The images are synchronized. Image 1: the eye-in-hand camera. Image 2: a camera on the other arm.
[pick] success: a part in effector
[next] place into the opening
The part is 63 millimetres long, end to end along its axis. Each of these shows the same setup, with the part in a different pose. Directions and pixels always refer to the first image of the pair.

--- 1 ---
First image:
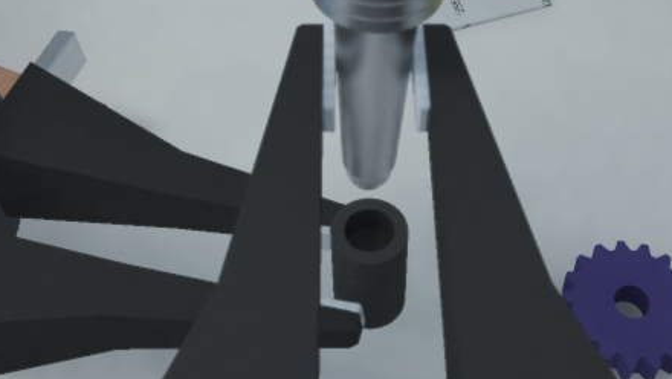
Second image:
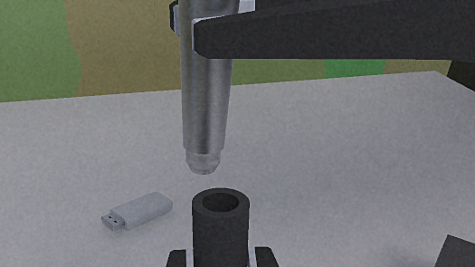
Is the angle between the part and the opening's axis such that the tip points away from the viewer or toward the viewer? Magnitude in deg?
3° away
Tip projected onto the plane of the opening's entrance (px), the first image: [368, 209]

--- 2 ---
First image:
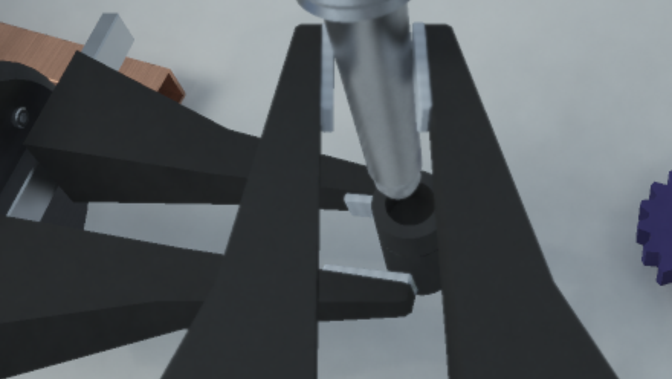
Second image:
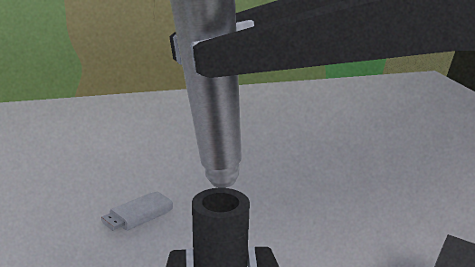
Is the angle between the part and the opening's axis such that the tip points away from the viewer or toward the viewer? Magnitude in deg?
7° toward
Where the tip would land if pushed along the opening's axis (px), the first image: [403, 204]
